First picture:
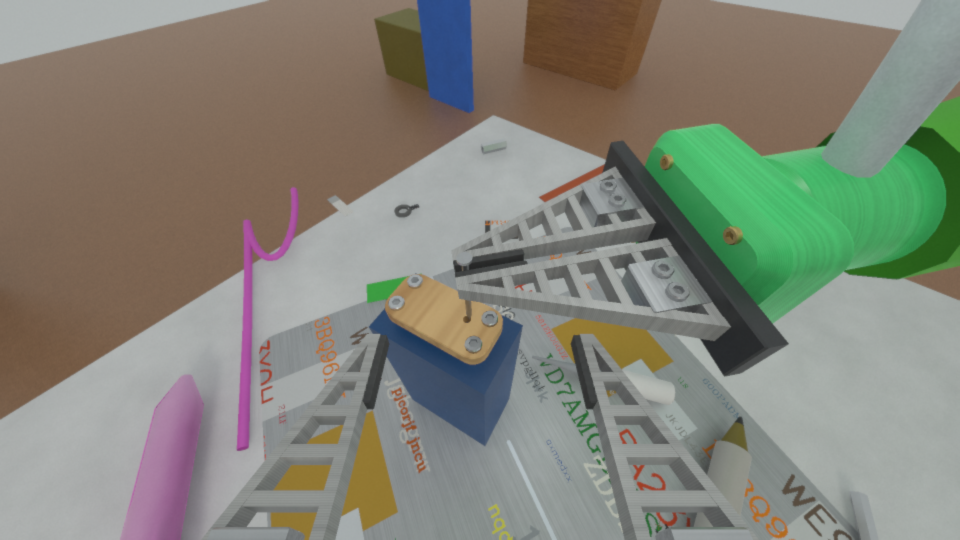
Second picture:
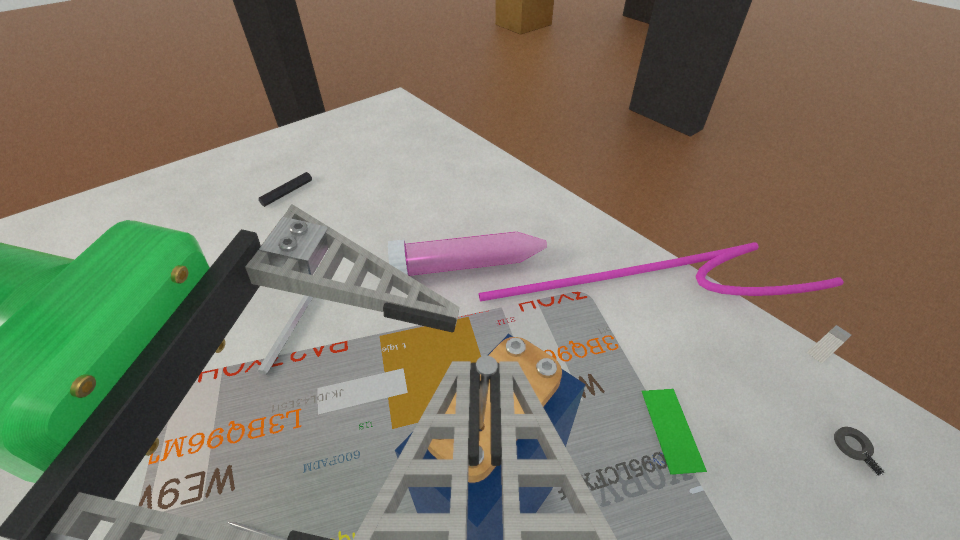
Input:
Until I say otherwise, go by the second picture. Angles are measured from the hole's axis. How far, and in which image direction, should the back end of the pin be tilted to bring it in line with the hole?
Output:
4° to the left
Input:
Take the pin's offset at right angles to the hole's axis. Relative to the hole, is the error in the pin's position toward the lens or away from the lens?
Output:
Toward the lens
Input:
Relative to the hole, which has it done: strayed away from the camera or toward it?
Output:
toward
